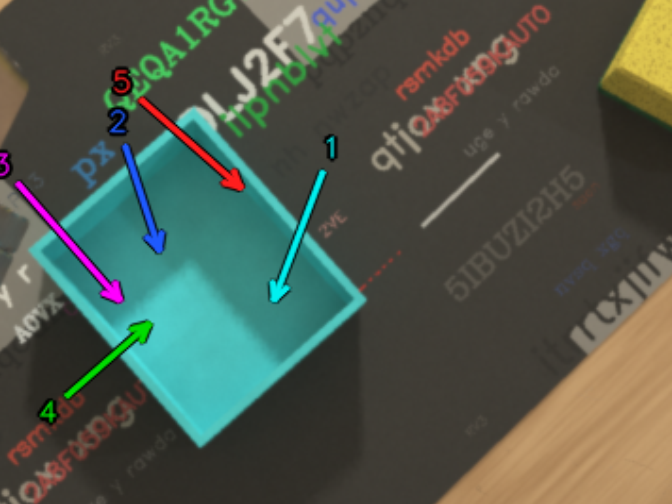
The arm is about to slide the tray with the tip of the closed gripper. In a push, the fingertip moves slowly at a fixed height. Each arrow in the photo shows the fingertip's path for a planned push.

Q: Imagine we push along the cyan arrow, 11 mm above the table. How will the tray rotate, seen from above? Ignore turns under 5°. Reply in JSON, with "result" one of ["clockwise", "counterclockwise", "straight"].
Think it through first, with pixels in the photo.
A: The push goes from (322, 172) to (274, 299).
In the photo, it goes mostly down.
The center of mass is at (199, 281).
The push's line passes right of the center of mass.
Pushing down, right of the center of mass, turns it clockwise.
Answer: {"result": "clockwise"}
